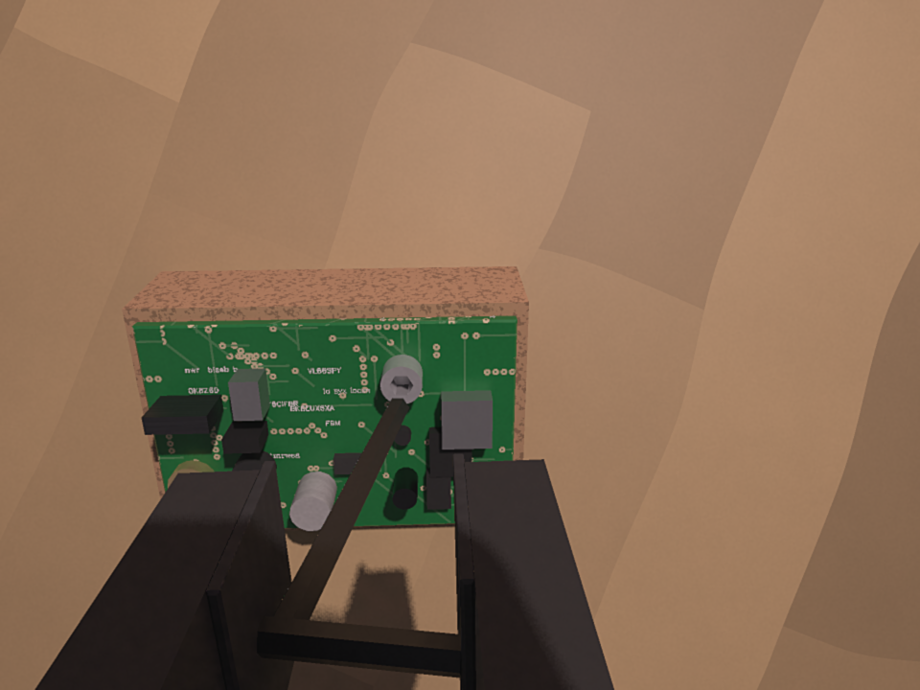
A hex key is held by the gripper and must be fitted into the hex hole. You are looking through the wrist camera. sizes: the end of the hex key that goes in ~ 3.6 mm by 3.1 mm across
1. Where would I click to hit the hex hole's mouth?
(401, 385)
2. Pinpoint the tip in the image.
(398, 406)
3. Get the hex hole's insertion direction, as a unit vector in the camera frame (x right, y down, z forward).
[-0.04, -0.36, 0.93]
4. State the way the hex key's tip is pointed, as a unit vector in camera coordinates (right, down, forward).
[0.14, -0.36, 0.92]
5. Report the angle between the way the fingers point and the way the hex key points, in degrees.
10
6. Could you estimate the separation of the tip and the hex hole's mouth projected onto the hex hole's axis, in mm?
7.6
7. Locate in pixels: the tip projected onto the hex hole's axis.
(399, 405)
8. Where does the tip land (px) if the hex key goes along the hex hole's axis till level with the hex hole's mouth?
(400, 386)
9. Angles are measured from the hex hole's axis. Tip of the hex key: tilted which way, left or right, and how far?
10° to the right
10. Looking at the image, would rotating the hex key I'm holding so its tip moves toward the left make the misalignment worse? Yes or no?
No
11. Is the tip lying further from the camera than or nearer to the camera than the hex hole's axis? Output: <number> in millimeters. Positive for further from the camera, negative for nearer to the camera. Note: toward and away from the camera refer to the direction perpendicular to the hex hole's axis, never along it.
0.1
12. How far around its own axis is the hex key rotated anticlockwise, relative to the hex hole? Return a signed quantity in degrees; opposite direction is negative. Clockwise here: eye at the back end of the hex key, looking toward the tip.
1
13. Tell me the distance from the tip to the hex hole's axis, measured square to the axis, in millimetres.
0.2
